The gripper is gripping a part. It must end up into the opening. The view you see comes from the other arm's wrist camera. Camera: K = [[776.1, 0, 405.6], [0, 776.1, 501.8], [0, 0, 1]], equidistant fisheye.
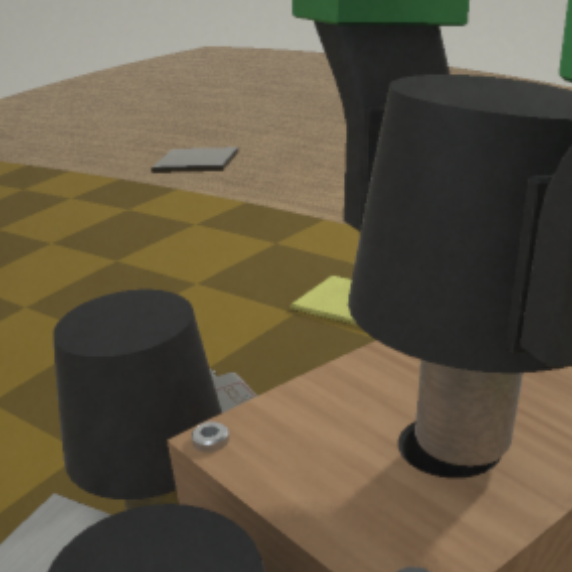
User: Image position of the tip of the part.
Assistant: [463, 437]
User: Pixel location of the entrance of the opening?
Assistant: [450, 445]
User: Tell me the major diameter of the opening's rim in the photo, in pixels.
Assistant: 96
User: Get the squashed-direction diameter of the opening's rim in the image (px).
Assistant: 57
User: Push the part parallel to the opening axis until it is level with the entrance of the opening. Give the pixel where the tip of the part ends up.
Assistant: [461, 455]
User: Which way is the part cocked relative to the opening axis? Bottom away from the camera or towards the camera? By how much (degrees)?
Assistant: 1° towards
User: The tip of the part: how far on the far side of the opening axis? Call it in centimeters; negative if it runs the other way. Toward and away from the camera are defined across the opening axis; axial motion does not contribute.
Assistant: -0.25
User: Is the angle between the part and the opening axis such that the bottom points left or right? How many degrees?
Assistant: 1° left
